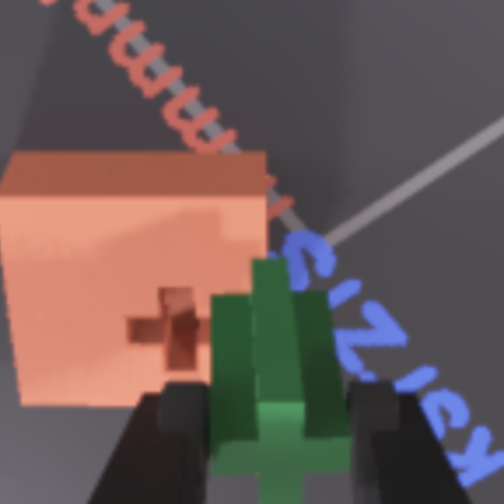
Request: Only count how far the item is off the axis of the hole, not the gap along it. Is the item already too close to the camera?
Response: Yes

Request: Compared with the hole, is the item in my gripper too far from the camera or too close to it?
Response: It's too close to the camera.

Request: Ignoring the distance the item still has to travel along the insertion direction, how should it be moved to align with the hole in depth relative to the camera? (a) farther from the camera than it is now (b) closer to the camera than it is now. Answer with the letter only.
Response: a

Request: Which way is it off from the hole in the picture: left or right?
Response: Right

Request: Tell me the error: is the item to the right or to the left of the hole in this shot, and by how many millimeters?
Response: To the right, 15.6 millimeters

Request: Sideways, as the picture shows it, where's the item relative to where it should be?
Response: Too far right

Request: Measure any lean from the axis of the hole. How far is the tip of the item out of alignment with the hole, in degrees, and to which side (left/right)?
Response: 3 degrees, left

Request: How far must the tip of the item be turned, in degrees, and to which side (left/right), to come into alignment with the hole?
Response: 3 degrees, right

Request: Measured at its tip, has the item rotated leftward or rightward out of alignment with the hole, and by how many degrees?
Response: Leftward, 3°
